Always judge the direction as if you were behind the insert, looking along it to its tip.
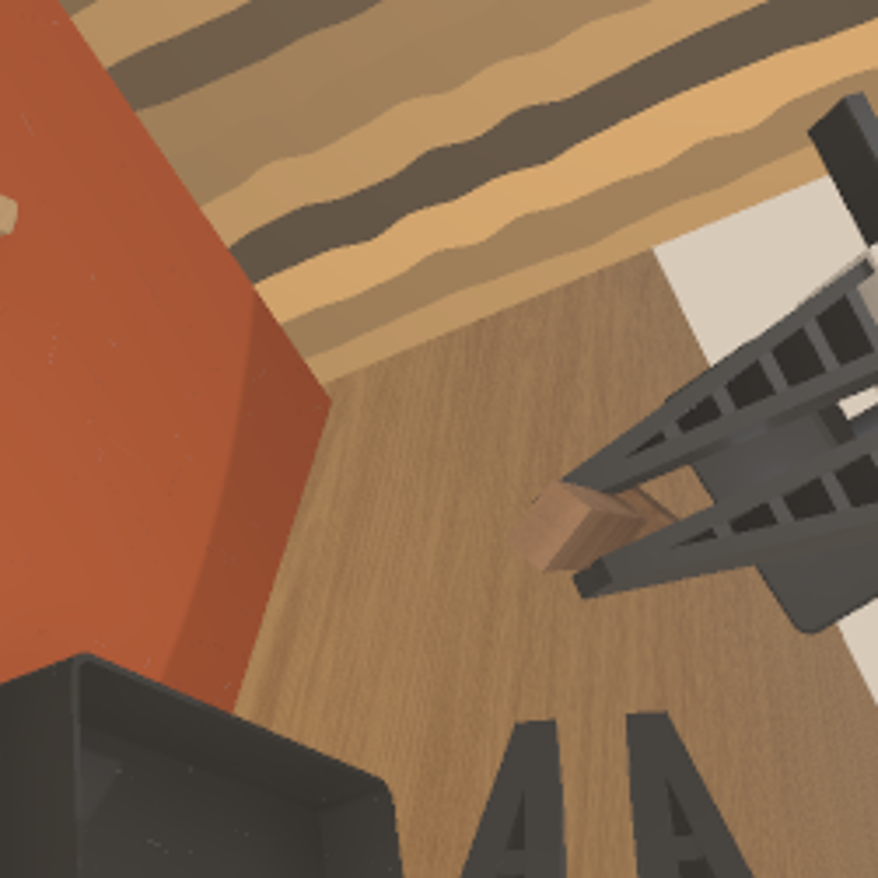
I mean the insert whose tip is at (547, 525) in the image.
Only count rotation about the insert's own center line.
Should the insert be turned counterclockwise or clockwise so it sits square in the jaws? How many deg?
24° counterclockwise

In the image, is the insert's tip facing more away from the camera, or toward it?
Toward

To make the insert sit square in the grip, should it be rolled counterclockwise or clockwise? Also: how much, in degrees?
24° counterclockwise
